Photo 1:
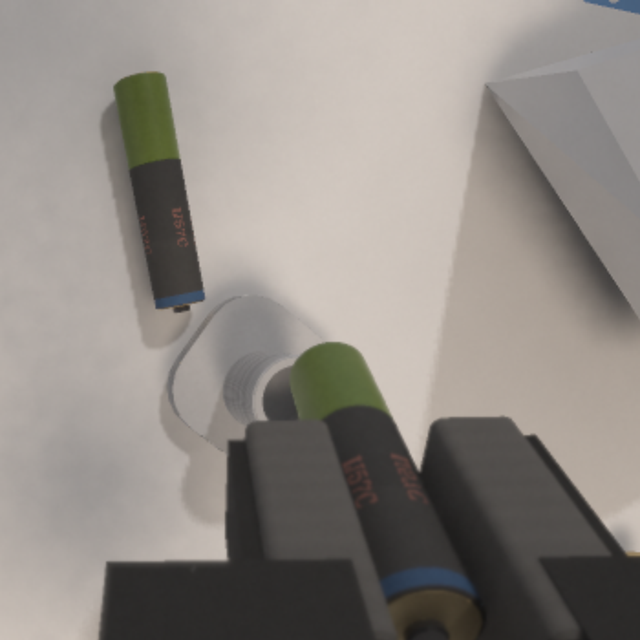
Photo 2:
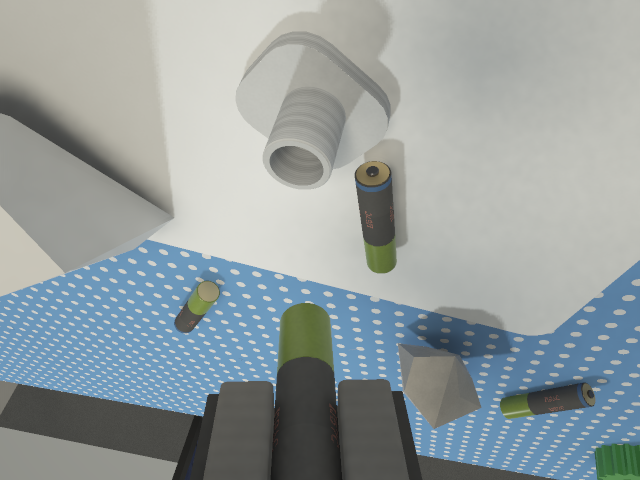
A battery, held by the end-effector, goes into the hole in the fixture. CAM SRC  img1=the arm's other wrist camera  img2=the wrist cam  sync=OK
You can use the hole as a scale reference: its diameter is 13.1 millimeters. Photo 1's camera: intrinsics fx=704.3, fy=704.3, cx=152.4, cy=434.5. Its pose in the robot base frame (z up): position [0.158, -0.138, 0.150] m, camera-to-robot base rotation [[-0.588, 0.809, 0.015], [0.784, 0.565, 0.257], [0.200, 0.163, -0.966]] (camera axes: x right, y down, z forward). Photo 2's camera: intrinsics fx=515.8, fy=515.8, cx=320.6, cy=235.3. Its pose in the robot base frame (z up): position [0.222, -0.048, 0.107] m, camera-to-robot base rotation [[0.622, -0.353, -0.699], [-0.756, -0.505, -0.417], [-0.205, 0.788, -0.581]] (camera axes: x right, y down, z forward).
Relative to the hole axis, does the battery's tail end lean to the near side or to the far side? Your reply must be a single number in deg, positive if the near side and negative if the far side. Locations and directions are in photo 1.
6
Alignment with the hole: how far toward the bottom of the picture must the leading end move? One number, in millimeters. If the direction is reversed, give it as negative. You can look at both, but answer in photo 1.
5.1
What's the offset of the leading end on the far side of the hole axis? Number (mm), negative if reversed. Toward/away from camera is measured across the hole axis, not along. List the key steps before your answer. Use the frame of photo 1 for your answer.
Photo 1: leading end at [327, 374], hole at [295, 400]
Photo 2: leading end at [305, 322], hole at [296, 166]
Let g be the gap along the axis, d the offset away from photo 1's camera, and s the offset downward in photo 1
s ≈ -5.1 mm
In photo 1 it looks 3.1 mm out along the axis: 0.41 g + 0.91 d + 0.04 s = 3.1
In photo 2 it looks 29.8 mm out along the axis: 0.74 g - 0.02 d - 0.67 s = 29.8
Solving: g = 35.3 mm, d = -12.3 mm
Answer: -12.3
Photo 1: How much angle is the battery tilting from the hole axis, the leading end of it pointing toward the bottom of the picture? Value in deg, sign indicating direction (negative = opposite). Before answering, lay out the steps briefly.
Leading end at [327, 374]
30 mm back along its center line: [382, 521]
If it were straight, that would be at [465, 399]
The difference has a component of 139.2 px toward the bottom of the picture
At about 10.14 px/mm, that's 139.2 / 10.14 = 13.7 mm
Its tail end leans asin(13.7 / 30) = 27° that way, so its leading end points toward the top of the picture
Answer: -27
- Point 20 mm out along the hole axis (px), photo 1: [343, 414]
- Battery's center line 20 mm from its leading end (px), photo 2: [305, 395]
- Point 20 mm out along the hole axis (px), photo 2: [274, 232]
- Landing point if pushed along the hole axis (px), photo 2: [337, 196]
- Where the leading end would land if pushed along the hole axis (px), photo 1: [243, 359]
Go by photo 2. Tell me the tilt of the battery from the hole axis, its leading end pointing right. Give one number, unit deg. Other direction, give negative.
-8
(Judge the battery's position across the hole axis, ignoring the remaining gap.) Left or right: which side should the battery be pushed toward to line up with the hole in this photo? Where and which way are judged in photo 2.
left
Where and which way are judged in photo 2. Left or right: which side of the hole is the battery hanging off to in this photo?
right
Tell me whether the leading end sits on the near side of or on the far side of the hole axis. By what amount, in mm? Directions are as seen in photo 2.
6.2 mm to the far side
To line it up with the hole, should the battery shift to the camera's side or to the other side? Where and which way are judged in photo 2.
the camera's side
